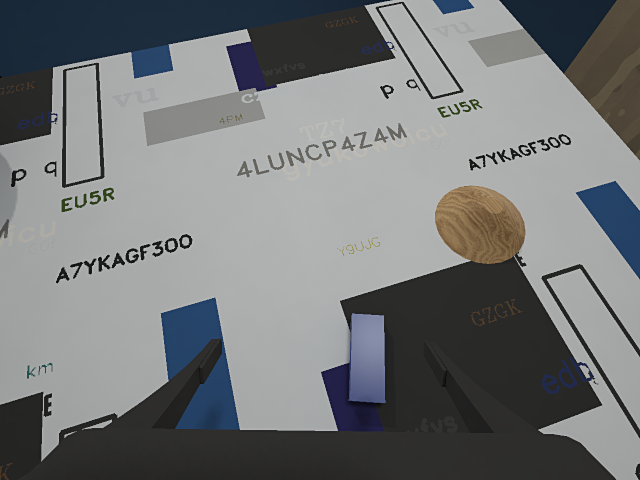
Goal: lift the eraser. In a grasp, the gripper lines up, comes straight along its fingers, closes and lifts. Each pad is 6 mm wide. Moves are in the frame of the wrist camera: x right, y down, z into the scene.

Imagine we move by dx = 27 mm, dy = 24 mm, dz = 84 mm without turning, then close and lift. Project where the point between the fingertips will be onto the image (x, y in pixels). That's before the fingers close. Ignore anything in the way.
(365, 344)

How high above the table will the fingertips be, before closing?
10 mm

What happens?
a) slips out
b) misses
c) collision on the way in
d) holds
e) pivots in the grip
d

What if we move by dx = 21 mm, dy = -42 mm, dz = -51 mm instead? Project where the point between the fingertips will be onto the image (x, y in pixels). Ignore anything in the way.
(418, 226)

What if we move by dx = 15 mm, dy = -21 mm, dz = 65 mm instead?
(348, 273)

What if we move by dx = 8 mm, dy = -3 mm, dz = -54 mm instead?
(360, 411)

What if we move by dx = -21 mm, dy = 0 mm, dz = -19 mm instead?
(257, 365)

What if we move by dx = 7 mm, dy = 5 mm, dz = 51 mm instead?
(335, 327)

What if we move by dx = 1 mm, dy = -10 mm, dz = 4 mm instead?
(324, 317)

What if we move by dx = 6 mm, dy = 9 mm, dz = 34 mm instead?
(334, 343)

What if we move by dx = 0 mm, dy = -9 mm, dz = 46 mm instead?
(321, 299)
